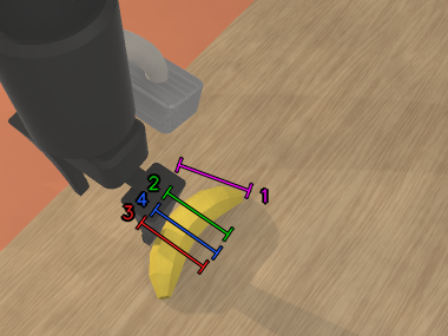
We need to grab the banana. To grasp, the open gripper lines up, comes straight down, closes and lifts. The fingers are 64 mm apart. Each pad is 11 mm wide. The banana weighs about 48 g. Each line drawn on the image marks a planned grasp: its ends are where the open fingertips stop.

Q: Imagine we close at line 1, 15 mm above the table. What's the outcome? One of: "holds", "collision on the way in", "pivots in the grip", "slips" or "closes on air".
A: slips
